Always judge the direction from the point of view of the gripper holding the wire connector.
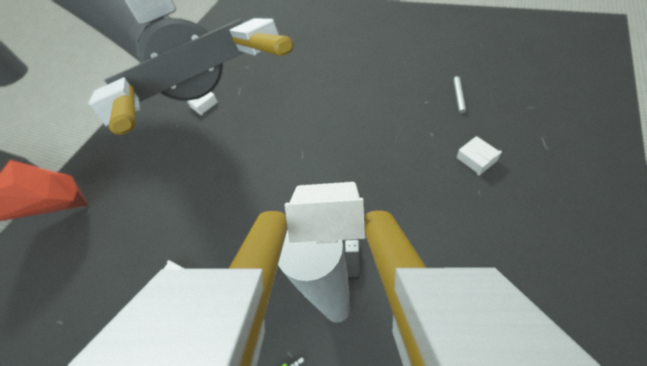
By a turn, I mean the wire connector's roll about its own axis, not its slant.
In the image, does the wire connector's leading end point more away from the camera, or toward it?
away
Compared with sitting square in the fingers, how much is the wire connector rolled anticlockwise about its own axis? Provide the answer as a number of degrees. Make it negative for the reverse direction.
4.5
